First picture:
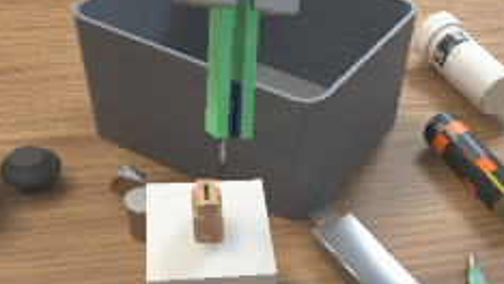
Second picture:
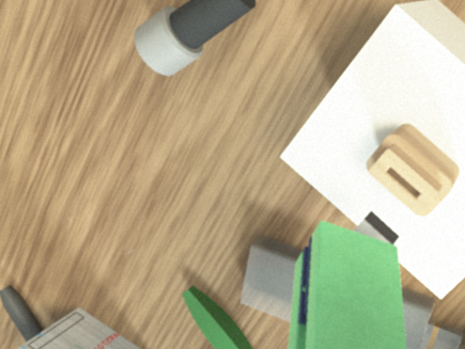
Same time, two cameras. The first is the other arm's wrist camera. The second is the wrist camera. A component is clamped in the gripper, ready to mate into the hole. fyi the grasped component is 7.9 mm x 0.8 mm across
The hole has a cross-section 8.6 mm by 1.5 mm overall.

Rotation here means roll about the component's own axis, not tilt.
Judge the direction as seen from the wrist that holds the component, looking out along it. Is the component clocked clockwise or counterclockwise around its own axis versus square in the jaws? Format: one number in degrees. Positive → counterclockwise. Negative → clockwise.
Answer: -8

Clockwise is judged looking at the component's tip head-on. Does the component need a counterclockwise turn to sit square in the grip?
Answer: no

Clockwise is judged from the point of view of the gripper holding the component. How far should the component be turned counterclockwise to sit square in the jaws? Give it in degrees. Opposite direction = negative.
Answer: 8

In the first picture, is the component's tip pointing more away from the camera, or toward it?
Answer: away

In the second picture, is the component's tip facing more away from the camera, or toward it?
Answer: away

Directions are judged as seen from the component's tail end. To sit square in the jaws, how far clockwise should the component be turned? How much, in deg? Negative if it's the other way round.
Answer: -8
